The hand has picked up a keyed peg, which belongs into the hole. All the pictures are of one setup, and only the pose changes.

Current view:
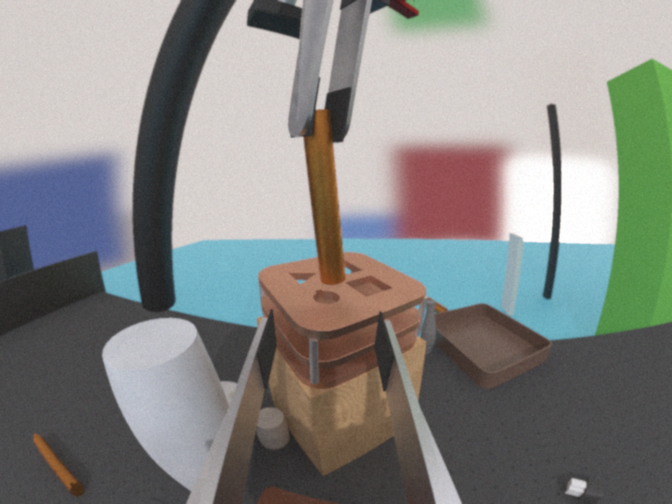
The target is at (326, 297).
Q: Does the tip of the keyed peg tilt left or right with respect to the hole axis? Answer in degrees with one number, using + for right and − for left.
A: +7
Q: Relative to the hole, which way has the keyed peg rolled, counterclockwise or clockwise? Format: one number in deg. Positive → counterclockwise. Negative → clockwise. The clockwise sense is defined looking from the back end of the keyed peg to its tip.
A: 0
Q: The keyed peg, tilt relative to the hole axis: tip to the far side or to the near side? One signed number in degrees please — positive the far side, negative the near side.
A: +2
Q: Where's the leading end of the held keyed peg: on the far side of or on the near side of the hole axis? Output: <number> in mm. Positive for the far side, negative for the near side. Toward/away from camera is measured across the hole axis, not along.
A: +3.6

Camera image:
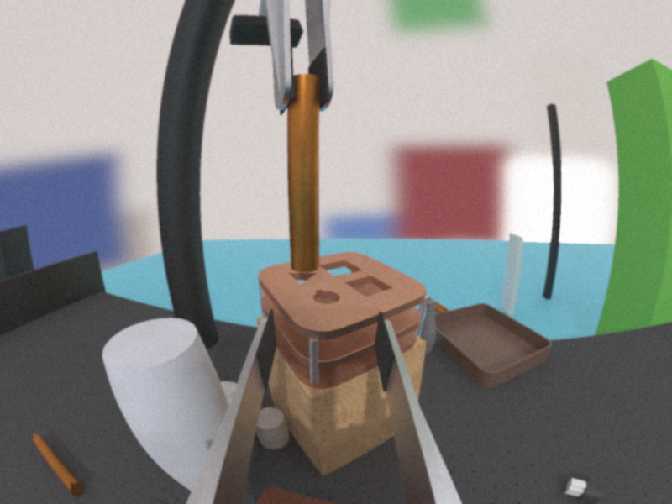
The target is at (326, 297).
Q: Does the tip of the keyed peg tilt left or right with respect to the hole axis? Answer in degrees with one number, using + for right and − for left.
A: +1
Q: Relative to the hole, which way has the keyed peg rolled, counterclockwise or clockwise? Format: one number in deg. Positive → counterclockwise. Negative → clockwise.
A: +4
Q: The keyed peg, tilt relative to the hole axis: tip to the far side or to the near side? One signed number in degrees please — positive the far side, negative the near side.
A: +1
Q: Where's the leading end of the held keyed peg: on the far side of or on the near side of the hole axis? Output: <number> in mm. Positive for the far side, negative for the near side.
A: -11.7

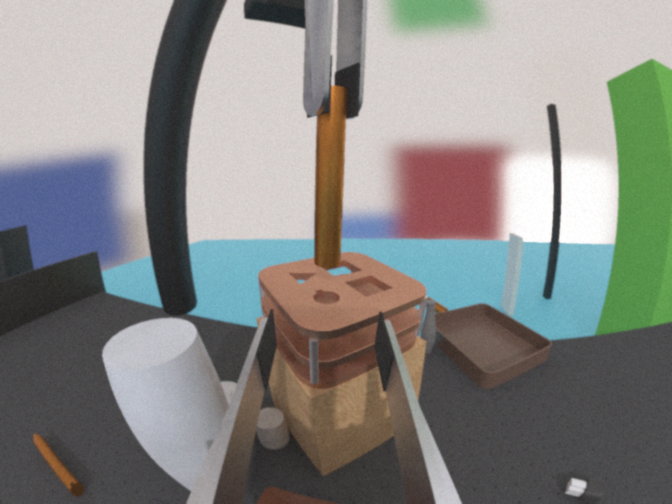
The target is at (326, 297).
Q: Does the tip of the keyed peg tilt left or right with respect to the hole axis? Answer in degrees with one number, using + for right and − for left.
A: 0
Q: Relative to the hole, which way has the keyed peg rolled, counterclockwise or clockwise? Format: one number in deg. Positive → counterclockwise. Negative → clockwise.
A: 0
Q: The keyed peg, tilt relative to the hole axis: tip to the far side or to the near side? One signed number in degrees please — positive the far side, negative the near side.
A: 0
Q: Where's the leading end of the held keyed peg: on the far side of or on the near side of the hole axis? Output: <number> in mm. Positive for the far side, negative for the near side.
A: 0.0

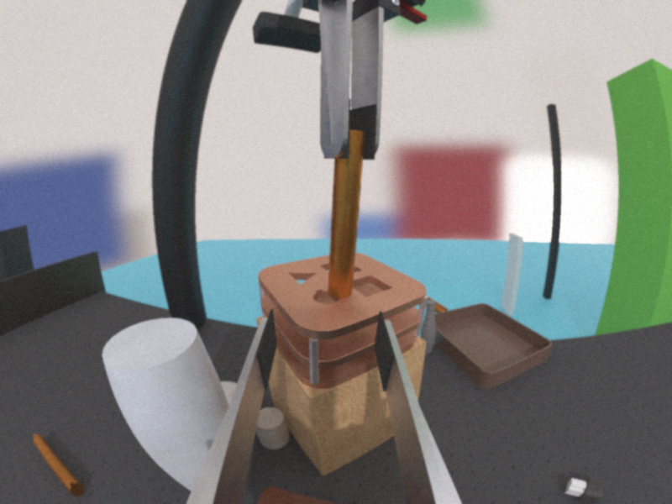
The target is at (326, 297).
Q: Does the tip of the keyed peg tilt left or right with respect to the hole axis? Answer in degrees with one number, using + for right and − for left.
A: -1
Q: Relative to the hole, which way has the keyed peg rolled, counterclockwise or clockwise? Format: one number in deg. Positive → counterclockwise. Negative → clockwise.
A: 0
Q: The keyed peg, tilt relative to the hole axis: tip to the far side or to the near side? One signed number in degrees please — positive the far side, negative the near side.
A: +3
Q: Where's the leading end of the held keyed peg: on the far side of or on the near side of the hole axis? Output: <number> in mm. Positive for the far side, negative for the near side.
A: +6.3
